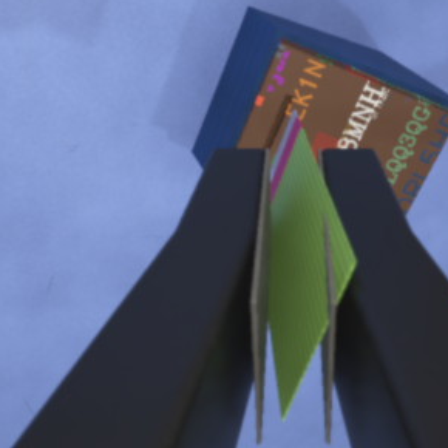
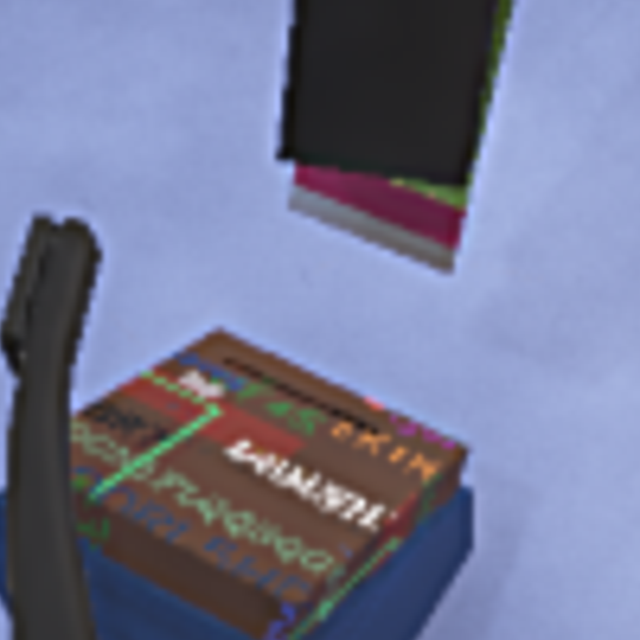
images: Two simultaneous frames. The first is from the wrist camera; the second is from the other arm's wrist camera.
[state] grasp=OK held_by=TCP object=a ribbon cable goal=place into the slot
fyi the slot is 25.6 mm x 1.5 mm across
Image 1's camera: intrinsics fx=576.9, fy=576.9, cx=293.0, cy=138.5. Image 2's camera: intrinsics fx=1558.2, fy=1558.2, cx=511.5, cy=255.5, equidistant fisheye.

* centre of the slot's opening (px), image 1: (269, 141)
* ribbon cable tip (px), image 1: (273, 164)
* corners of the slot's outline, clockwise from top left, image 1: (286, 95), (292, 97), (253, 185), (248, 183)
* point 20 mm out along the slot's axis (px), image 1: (266, 172)
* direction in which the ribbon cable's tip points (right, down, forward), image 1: [-0.13, -0.37, 0.92]
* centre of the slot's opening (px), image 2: (299, 393)
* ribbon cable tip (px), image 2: (368, 241)
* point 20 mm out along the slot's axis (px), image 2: (327, 268)
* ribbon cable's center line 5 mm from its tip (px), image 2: (374, 209)
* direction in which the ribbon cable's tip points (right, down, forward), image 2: [-0.21, 0.83, 0.52]
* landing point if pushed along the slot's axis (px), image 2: (329, 408)
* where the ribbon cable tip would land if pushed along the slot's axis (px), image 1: (277, 124)
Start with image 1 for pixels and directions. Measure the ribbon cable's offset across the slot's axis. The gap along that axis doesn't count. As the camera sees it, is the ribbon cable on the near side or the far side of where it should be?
the near side
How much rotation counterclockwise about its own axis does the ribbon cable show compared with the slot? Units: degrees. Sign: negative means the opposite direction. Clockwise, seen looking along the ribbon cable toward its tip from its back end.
+3
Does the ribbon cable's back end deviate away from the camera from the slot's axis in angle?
yes
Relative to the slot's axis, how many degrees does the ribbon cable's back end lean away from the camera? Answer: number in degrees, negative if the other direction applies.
+2
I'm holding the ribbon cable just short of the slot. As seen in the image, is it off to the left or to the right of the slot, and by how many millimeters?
To the right, 1.4 mm
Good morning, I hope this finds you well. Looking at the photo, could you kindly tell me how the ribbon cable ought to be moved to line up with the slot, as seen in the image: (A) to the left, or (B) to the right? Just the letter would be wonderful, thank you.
A
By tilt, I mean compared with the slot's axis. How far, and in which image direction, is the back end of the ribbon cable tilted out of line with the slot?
8° to the right
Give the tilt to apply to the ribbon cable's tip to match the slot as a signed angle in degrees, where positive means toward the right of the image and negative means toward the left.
+8°
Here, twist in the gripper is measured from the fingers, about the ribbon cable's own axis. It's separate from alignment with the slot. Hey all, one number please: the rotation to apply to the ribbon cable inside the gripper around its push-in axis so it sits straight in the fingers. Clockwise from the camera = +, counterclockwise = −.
-20°
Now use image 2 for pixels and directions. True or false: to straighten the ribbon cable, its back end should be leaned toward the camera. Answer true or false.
false
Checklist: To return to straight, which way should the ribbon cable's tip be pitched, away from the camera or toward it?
The tip should be pitched 7° toward the camera.
